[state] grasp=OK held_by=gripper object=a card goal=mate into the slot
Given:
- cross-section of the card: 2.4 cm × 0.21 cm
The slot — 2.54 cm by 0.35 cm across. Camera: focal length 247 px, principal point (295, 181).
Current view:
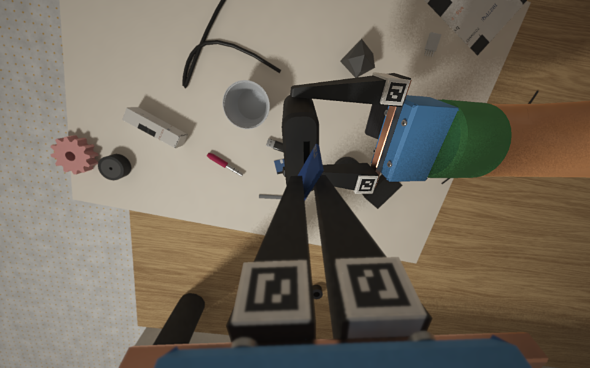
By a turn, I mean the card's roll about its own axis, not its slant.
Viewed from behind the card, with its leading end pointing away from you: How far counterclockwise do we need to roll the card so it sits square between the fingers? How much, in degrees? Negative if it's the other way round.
28

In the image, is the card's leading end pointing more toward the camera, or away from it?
away
